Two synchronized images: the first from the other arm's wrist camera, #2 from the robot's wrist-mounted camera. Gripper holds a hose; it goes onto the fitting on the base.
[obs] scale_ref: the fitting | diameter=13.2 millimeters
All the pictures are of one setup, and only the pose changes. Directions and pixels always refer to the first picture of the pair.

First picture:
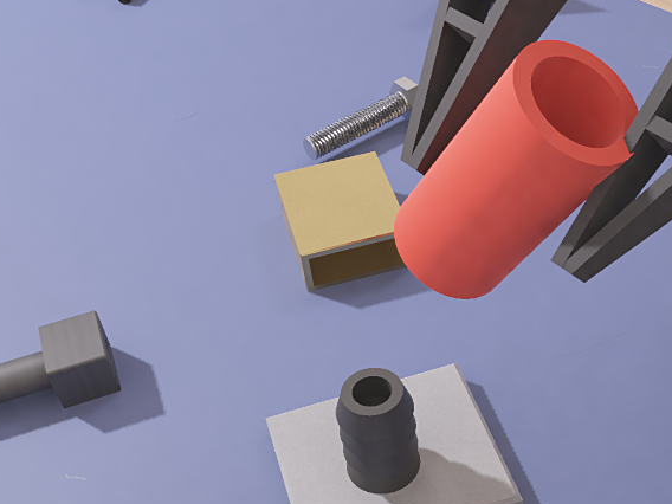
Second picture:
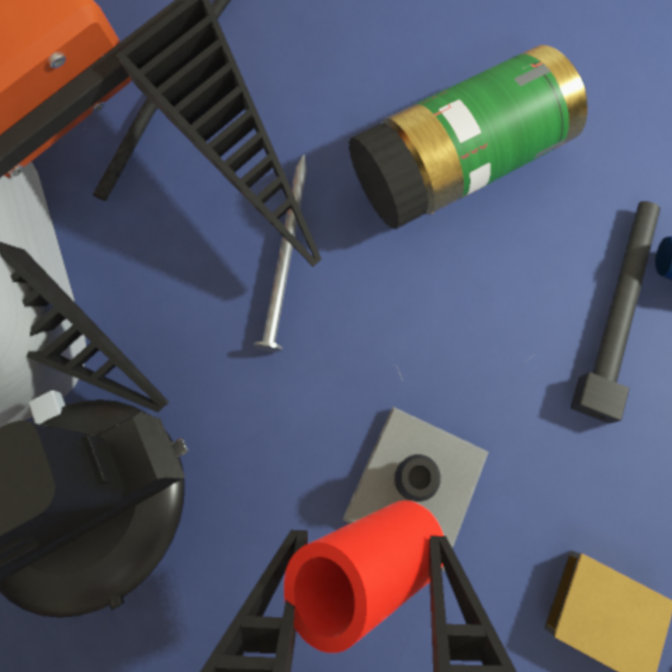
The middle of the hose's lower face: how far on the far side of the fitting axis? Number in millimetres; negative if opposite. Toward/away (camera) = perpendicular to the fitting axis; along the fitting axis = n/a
5.5
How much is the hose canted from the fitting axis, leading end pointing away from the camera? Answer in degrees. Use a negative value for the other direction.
18

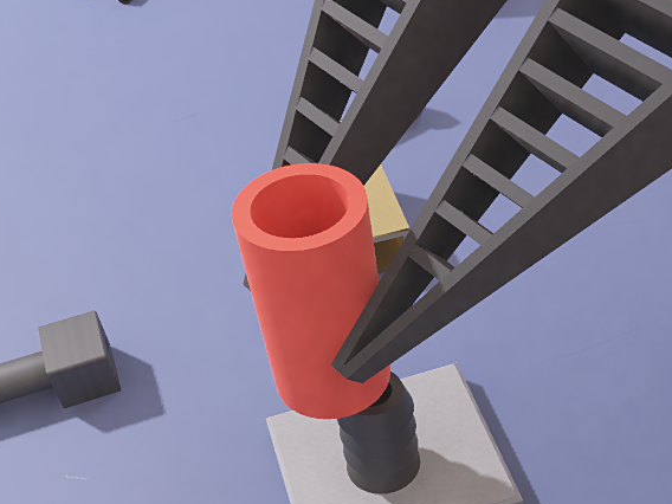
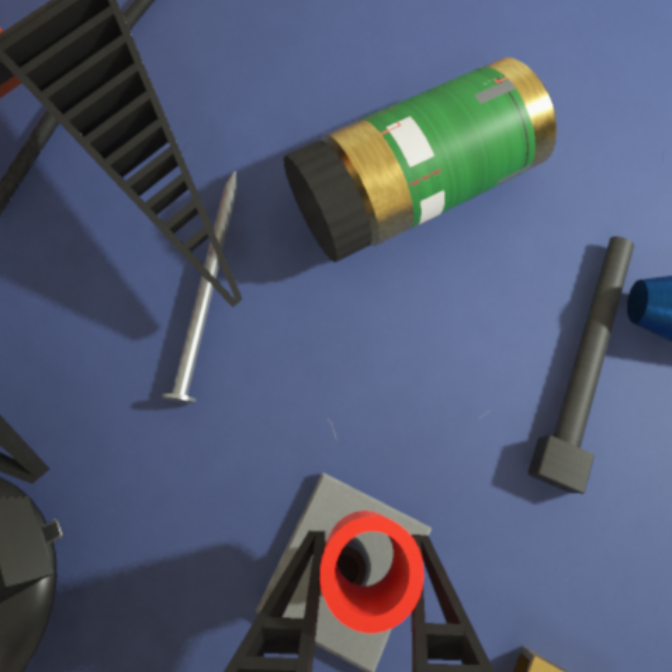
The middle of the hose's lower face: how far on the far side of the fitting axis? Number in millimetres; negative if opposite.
1.6
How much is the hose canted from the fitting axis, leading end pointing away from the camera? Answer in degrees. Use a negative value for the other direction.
0

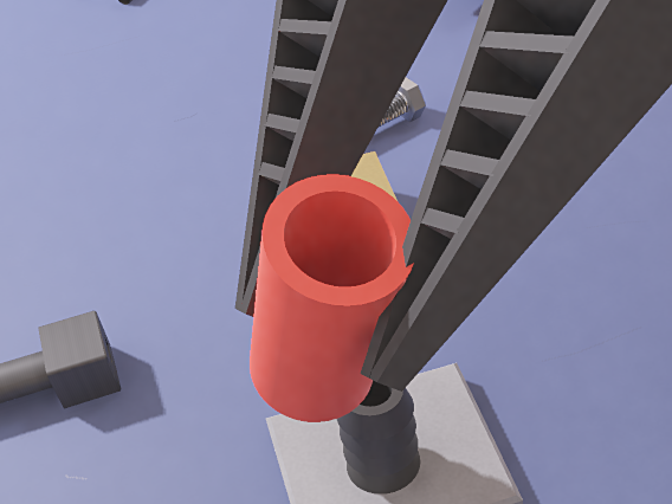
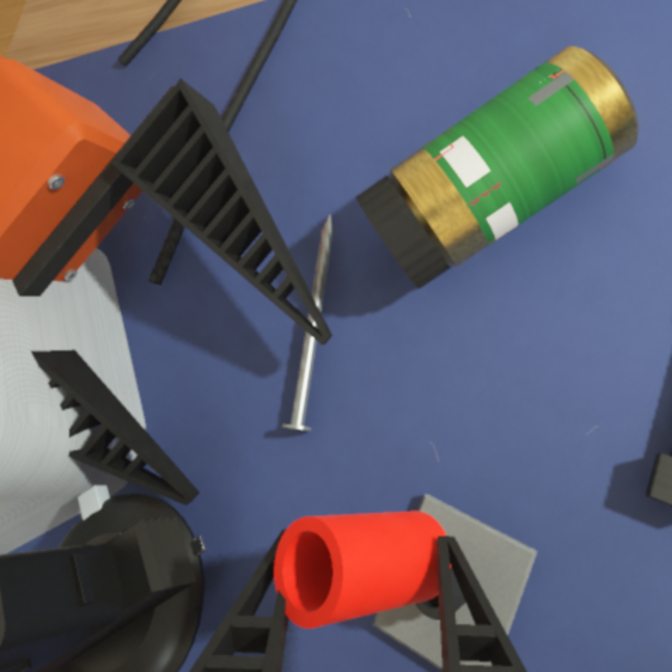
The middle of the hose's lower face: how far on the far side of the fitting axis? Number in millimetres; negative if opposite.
-4.9
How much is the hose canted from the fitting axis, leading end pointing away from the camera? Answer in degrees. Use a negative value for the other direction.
18
